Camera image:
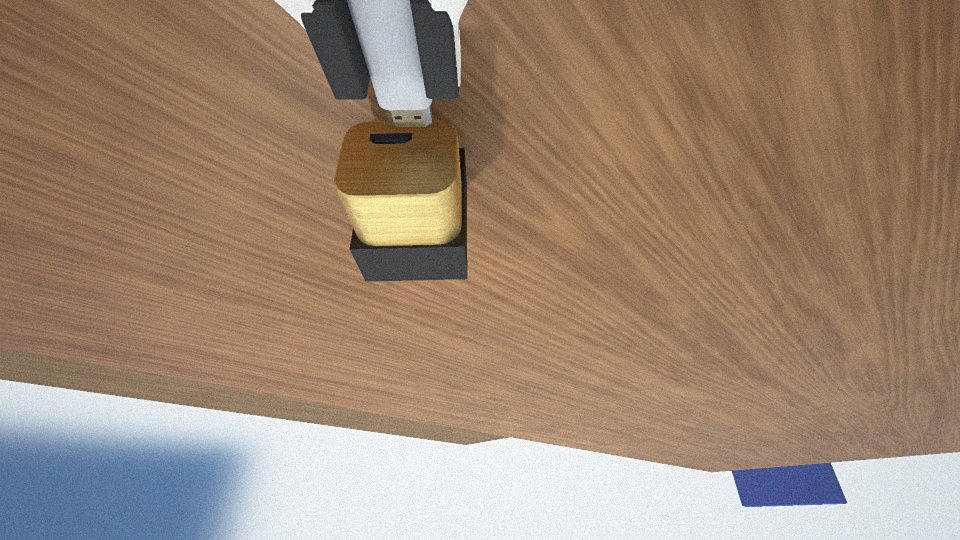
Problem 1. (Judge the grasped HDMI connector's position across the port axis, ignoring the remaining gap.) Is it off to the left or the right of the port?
right
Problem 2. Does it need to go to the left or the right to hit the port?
left
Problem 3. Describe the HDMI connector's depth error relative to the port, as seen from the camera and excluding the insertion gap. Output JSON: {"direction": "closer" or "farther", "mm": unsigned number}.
{"direction": "closer", "mm": 3.8}
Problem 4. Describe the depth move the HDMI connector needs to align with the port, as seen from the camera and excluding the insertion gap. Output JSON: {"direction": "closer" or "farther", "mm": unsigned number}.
{"direction": "farther", "mm": 3.8}
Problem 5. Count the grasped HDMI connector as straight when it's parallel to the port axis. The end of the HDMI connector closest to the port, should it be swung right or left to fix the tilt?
It should be swung left.
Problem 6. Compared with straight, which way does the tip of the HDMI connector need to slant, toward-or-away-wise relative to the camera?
Toward the camera
